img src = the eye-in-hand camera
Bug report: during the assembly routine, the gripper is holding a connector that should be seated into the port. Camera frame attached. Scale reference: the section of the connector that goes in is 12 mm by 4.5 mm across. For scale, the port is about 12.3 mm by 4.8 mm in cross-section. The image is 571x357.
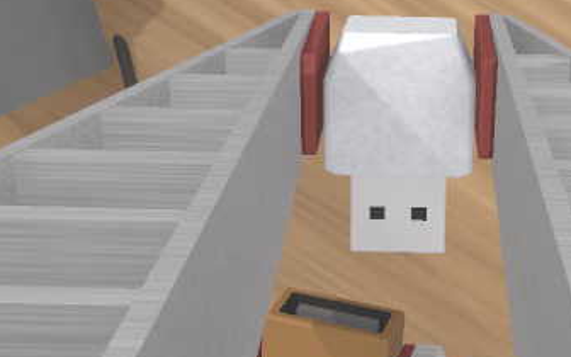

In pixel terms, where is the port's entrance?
(335, 312)
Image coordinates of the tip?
(397, 244)
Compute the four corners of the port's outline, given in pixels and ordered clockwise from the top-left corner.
(292, 291), (392, 312), (381, 334), (277, 311)
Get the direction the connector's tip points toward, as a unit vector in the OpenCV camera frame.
[-0.02, 0.94, 0.33]
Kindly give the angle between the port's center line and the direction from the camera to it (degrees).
59
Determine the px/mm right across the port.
8.8
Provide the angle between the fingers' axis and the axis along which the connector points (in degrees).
90
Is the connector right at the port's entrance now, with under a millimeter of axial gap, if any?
Yes
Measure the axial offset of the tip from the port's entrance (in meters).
0.001
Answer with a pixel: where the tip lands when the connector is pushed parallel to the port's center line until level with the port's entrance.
(397, 248)
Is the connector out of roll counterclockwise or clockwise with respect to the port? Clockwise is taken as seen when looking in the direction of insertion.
Counterclockwise
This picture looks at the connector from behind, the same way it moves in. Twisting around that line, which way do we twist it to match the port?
Clockwise.
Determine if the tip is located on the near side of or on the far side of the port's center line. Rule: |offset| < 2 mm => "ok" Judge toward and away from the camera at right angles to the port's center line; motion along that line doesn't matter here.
Far side
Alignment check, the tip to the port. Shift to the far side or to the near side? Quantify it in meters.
0.017 m to the near side
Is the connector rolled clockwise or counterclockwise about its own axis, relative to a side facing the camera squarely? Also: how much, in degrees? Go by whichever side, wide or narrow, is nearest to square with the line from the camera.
1 deg clockwise
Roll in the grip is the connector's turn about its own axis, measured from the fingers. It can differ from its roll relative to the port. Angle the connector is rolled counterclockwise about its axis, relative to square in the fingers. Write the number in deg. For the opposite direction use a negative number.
0
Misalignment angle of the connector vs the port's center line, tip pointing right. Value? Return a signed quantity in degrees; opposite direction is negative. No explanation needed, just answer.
4
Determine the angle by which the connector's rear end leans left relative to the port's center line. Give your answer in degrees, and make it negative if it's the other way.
4
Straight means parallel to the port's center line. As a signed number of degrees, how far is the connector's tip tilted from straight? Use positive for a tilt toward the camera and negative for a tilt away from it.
-2°
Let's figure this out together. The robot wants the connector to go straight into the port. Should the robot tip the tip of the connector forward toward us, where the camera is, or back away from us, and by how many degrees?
Forward toward us, 2 degrees.
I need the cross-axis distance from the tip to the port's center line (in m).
0.018
